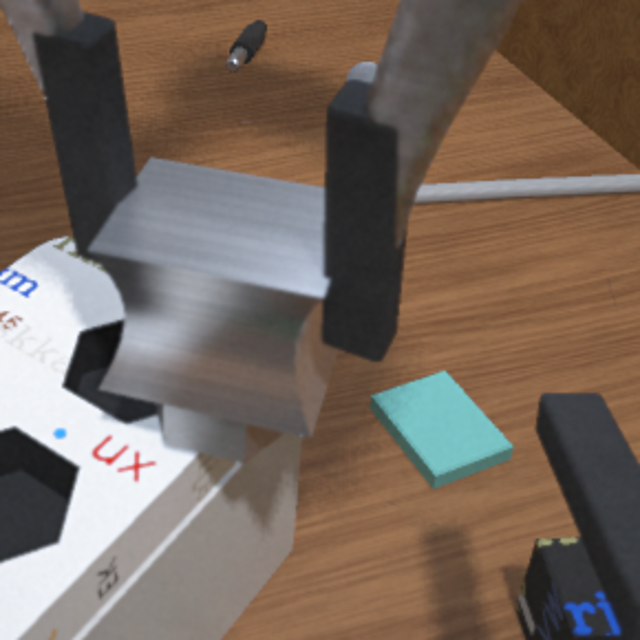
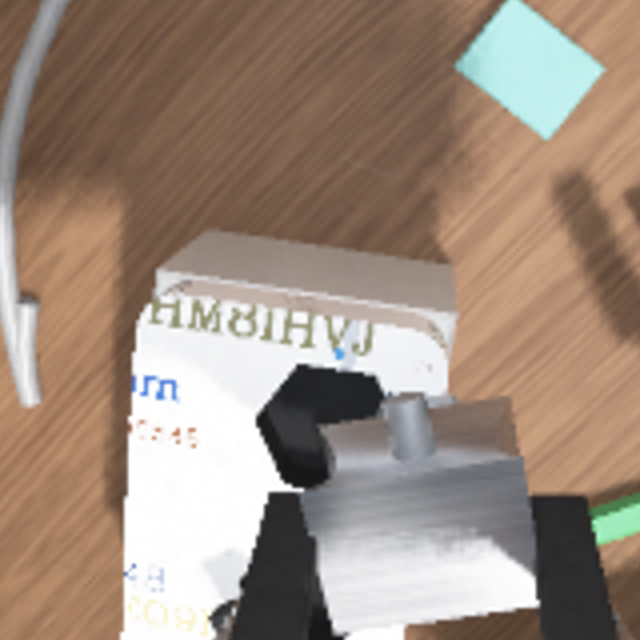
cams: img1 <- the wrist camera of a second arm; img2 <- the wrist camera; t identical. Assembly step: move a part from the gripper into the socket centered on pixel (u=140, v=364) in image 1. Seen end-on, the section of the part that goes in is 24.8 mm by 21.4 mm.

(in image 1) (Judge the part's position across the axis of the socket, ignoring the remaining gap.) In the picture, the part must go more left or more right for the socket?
More left
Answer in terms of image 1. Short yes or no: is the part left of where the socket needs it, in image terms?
No
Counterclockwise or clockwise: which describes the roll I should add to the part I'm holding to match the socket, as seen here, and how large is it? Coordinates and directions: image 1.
Clockwise, 19°.
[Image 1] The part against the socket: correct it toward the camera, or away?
away
